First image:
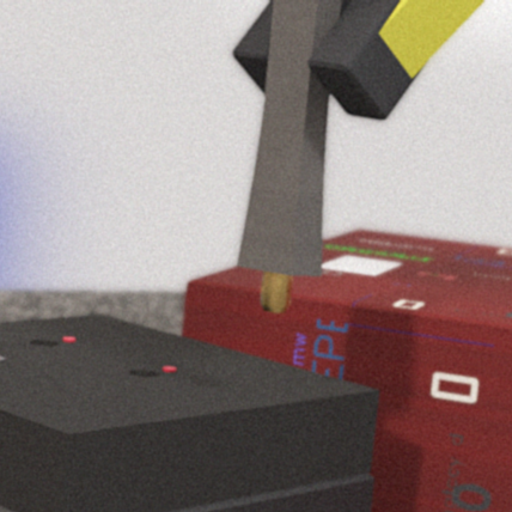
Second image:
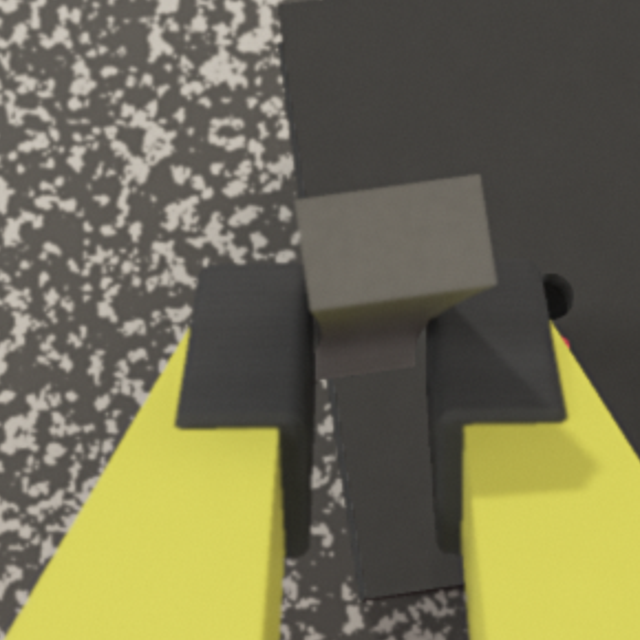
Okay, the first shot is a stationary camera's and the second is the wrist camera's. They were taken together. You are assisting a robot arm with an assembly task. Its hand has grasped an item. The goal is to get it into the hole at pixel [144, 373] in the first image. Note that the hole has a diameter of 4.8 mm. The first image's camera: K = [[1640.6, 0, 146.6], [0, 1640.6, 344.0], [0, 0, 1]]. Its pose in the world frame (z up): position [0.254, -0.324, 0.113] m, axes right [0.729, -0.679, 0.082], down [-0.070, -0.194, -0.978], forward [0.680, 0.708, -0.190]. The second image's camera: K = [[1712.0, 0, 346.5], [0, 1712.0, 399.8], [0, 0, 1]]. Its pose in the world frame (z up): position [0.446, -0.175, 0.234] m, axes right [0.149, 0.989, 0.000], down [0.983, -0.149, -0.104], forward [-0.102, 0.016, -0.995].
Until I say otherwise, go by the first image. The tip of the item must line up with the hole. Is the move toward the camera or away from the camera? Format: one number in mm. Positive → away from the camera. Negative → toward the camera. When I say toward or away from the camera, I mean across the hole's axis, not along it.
12.2
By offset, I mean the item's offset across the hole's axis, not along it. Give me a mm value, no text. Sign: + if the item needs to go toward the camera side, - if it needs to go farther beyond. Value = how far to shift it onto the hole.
-12.2
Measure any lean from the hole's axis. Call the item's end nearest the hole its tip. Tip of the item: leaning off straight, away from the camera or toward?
Toward
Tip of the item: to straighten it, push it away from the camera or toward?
Away
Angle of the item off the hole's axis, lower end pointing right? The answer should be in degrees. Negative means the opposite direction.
-0.5
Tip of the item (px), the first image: (274, 311)
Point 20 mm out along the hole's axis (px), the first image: (155, 241)
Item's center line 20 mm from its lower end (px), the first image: (289, 169)
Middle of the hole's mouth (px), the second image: (550, 296)
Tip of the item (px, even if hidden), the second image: (348, 346)
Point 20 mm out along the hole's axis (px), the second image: (576, 260)
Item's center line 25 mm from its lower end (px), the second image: (361, 317)
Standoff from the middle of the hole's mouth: 13.2 mm
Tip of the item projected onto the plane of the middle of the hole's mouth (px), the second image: (348, 363)
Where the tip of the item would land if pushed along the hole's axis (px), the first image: (265, 402)
